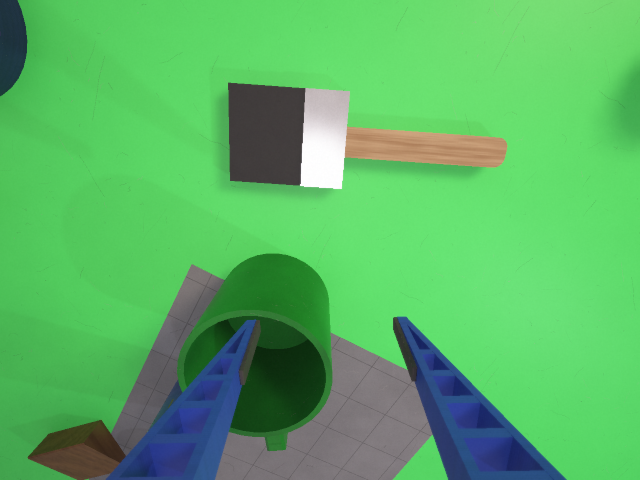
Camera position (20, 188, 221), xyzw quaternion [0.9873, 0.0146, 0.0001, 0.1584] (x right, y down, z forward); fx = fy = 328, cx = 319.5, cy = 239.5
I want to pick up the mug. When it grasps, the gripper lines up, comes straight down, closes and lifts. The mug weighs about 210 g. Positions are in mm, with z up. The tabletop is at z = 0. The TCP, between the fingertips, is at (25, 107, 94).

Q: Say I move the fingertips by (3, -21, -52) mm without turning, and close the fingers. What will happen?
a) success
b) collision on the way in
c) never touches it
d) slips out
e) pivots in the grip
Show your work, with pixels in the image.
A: Open fingertips: (281, 307) and (377, 305)
Their height above the table: 42 mm
Way in: clear.
The fingers overlap it by 36 mm from their tips.
Width at the pads: 5 mm
Once gripped, the pads press on it about 25° from head-on.
Weight: about 210 g
Center of mass: (269, 336), 42 mm horizontally from the middle of where it's gripped
That's more twist than the pads can resist.
Answer: e

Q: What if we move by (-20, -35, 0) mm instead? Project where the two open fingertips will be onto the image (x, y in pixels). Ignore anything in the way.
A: (220, 387) and (343, 384)
